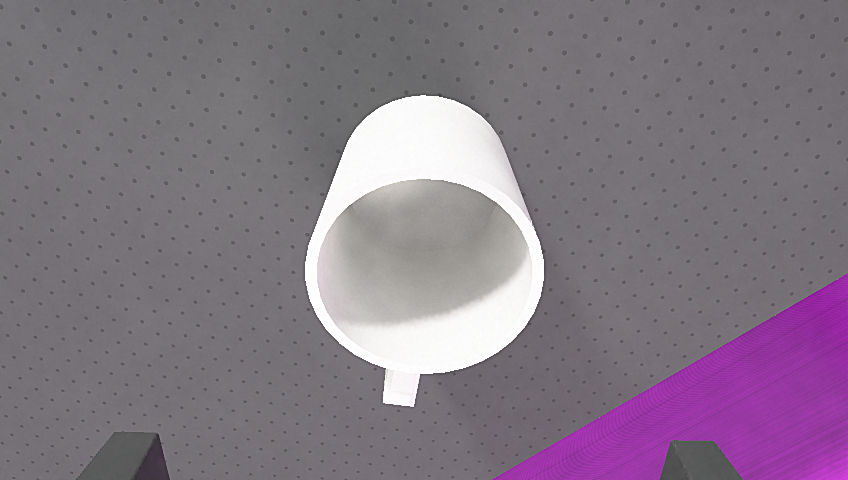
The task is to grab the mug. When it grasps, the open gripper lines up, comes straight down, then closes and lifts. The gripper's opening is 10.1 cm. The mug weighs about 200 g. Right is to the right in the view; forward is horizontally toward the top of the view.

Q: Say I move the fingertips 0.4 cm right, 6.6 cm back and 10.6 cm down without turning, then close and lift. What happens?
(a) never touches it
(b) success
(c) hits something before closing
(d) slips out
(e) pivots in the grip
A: b

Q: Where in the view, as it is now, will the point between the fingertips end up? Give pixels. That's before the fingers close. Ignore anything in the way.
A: (429, 382)

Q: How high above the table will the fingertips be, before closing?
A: 5.5 cm
